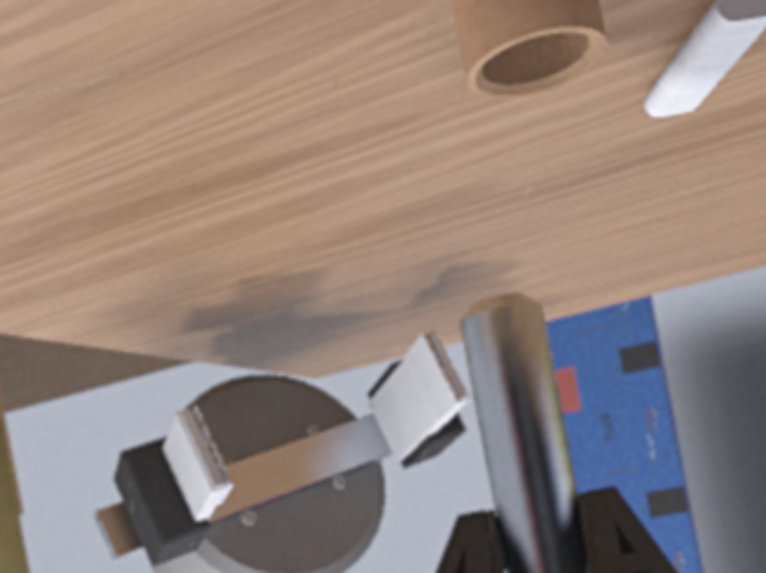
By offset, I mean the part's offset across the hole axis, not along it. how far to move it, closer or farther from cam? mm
closer, 4.0 mm
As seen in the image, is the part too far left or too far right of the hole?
Too far left
